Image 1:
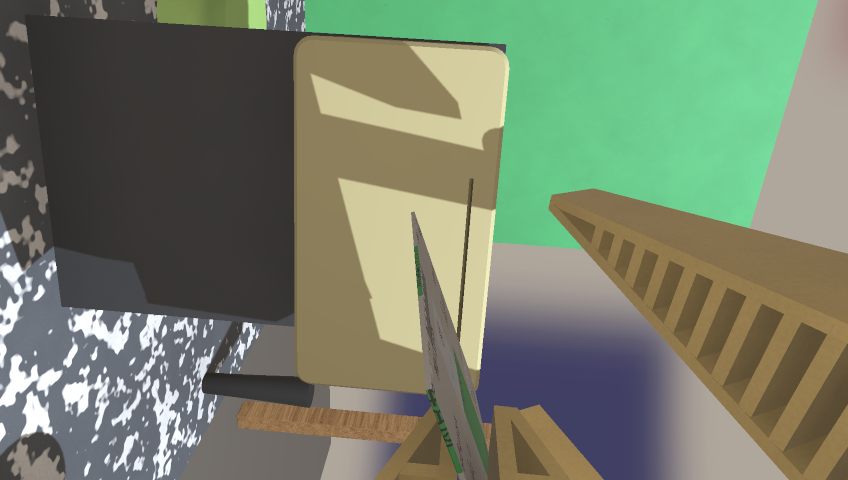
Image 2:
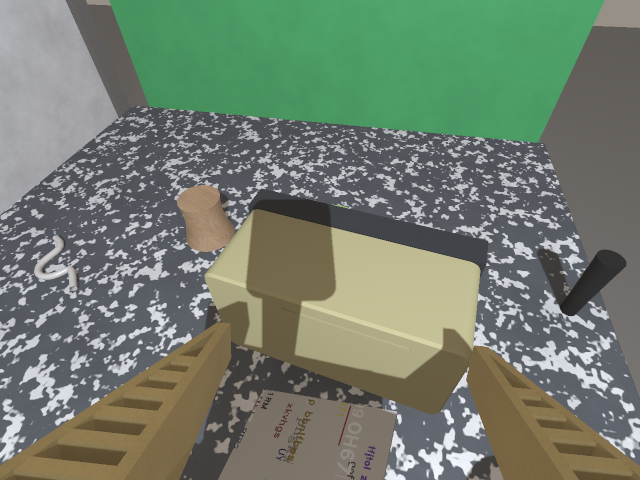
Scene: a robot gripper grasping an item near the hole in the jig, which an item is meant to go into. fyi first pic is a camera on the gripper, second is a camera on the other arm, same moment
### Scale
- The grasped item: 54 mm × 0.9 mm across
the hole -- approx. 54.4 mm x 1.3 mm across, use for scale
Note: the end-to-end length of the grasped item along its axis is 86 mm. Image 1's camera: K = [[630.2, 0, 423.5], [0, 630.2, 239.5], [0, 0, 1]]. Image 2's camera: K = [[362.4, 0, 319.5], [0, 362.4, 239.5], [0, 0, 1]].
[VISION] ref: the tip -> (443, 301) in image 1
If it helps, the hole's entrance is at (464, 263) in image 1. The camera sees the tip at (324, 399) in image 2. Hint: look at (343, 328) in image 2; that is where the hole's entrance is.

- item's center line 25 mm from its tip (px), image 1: (451, 344)
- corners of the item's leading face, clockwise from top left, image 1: (412, 217), (415, 216), (471, 378), (468, 379)
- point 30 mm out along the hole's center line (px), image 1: (463, 300)
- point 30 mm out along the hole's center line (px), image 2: (316, 400)
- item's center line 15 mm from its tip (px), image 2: (309, 440)
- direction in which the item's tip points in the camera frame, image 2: [0.34, -0.60, 0.72]
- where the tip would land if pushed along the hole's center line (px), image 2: (347, 336)
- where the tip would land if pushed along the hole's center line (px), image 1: (447, 267)
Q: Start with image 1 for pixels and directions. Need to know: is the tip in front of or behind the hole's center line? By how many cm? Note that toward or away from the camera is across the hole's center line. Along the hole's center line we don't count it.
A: 0.2 cm behind
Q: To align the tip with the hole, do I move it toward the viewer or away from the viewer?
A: toward
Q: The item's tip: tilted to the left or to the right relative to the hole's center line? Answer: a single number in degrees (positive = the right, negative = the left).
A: -6.6
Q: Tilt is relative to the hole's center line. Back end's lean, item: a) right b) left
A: a
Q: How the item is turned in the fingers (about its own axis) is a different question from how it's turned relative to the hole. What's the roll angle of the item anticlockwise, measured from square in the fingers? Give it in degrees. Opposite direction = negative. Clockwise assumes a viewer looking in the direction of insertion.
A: 21.4
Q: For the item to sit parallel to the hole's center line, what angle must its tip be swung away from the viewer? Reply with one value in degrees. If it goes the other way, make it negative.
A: 0.6
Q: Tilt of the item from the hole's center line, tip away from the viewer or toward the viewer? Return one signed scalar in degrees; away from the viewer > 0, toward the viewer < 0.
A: -0.6
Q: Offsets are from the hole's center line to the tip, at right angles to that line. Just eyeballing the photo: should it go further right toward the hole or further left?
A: It should go further right.
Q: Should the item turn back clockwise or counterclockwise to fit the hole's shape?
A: clockwise
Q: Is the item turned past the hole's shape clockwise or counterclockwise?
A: counterclockwise
